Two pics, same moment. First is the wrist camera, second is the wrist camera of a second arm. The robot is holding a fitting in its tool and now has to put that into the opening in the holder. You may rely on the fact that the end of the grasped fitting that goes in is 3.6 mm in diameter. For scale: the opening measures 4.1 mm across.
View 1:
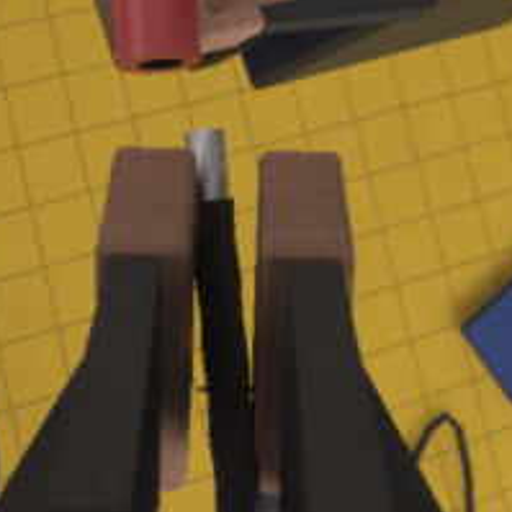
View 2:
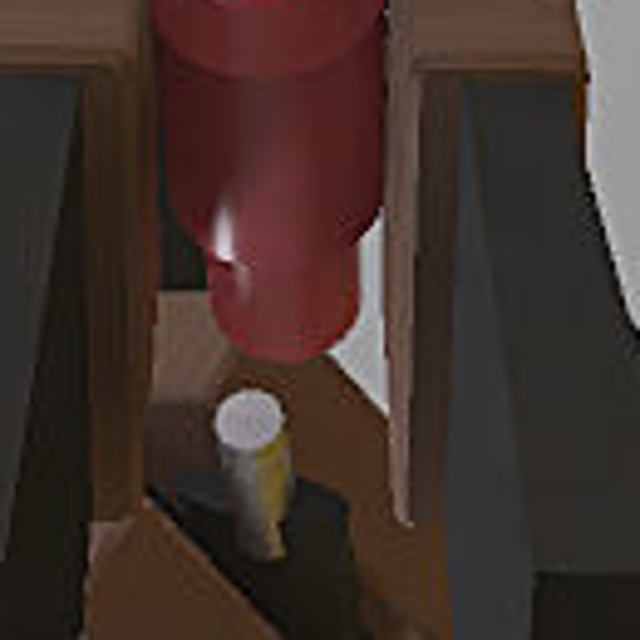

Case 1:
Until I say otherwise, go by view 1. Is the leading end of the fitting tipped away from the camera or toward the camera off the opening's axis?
Toward
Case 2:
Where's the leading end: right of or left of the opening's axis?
Right
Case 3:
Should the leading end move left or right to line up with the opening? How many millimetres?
Left, 3.5 mm
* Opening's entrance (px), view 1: [160, 64]
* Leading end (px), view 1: [203, 131]
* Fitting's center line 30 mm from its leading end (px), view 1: [236, 482]
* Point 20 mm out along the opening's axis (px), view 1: [178, 285]
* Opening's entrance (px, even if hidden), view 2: [286, 293]
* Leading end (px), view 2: [249, 419]
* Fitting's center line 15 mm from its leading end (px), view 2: [278, 589]
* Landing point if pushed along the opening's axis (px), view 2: [242, 341]
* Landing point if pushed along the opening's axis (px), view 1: [197, 59]
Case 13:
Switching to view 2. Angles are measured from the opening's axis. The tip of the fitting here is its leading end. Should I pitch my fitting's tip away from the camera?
No.
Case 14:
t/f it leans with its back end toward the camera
true
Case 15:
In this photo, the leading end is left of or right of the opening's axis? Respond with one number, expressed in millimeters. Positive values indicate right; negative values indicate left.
-2.4
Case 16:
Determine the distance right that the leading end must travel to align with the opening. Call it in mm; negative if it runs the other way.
+2.4
